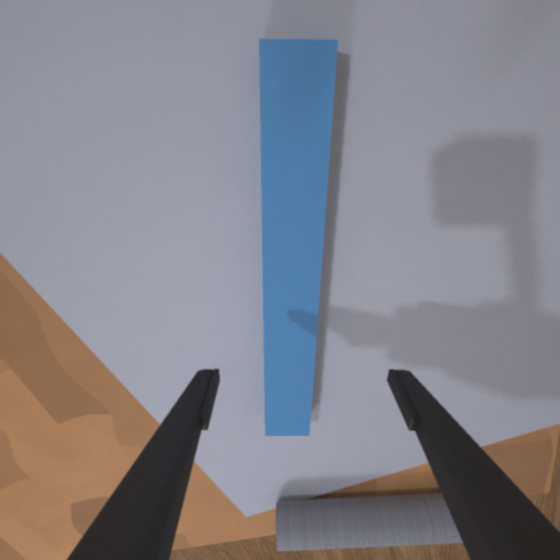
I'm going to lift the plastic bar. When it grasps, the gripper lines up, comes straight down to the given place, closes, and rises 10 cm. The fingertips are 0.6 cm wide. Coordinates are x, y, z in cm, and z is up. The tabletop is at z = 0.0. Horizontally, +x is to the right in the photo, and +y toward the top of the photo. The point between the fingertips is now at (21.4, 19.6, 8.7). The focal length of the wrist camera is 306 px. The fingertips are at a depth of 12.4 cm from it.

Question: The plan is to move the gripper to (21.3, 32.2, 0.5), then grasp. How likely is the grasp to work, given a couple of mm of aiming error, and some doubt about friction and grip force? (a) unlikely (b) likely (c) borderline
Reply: c

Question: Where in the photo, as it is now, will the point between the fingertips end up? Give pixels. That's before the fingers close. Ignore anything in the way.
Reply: (297, 48)

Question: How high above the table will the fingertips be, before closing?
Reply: 0.5 cm
